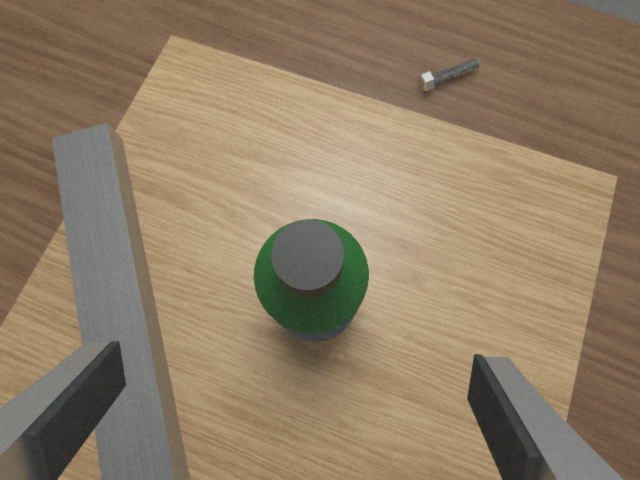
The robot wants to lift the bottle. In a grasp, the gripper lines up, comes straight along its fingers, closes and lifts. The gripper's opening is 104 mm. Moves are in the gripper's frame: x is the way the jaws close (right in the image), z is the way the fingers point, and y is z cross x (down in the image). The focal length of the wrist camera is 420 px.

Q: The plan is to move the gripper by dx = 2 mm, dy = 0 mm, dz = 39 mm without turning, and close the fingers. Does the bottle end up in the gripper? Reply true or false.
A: false

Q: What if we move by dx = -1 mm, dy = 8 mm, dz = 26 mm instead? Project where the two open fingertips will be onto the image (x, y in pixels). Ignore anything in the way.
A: (155, 338) and (441, 349)
